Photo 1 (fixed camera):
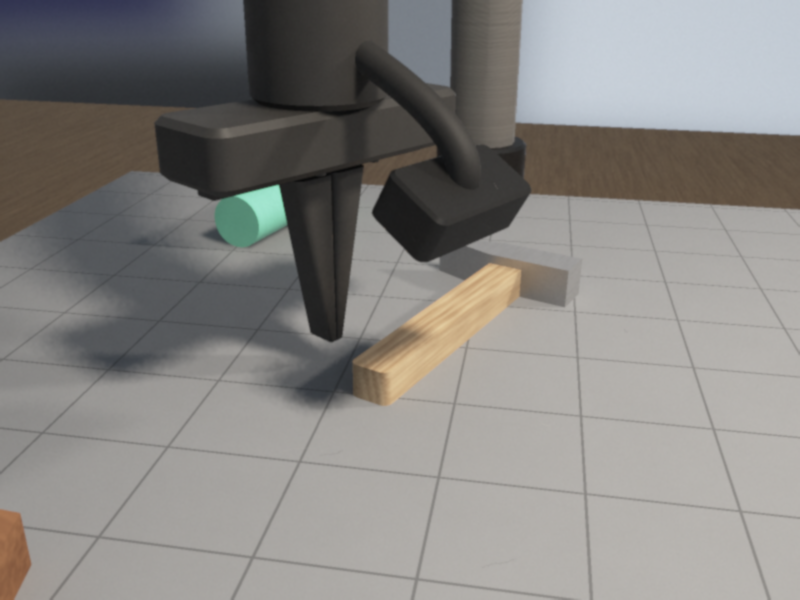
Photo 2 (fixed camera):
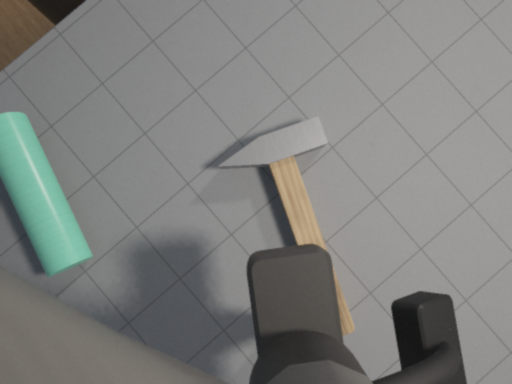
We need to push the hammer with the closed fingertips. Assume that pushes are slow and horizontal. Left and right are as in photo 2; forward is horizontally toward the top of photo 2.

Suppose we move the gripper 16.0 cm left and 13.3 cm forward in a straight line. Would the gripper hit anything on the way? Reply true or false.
false
